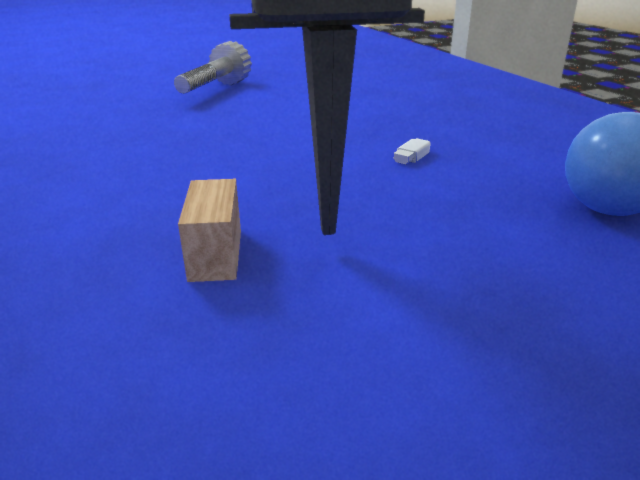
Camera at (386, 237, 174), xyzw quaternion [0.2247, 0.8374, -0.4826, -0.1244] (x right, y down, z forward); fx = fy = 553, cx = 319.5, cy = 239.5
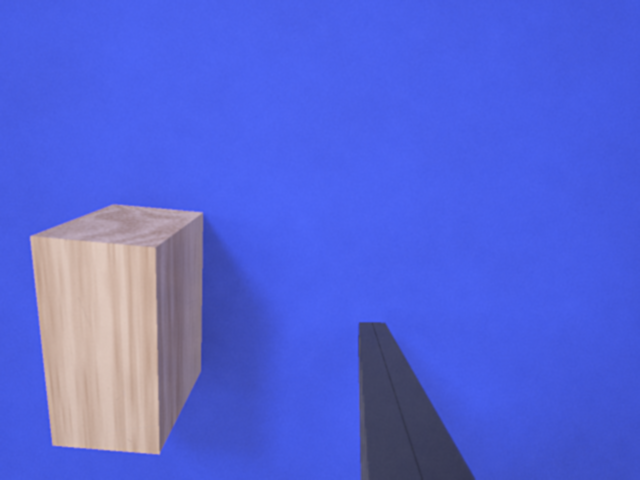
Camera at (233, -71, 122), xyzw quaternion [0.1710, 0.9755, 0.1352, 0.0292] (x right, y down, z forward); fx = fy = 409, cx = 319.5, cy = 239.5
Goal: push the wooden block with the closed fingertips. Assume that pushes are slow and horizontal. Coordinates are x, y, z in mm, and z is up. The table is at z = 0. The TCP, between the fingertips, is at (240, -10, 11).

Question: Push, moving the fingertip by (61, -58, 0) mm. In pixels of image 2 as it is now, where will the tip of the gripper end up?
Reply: (98, 219)

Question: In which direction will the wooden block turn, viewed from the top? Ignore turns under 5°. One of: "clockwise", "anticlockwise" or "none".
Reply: anticlockwise

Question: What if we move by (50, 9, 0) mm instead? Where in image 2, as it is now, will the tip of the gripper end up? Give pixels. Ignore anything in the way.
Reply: (229, 400)
